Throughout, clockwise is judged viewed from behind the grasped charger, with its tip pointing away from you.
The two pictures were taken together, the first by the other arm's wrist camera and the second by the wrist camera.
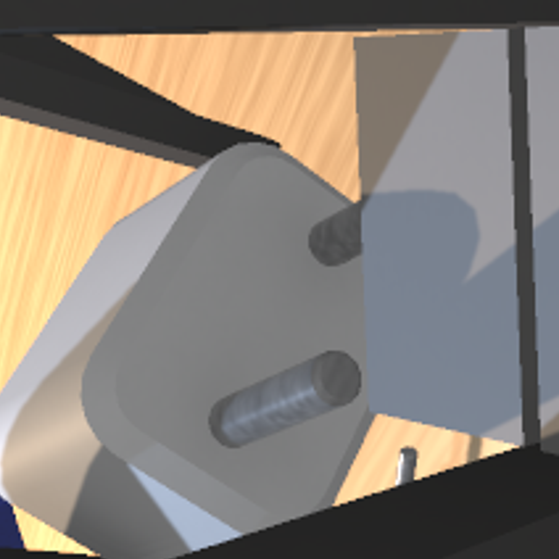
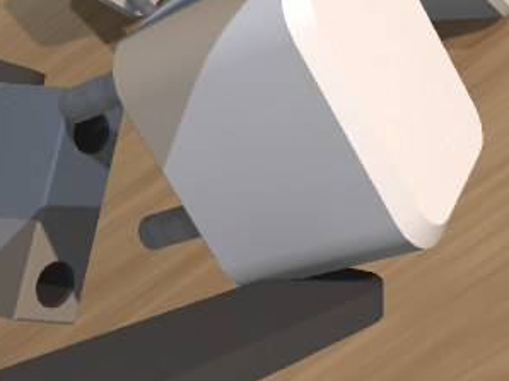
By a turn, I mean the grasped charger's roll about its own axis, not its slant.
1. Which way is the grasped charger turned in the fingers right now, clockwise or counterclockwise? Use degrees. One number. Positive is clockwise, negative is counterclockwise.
-23
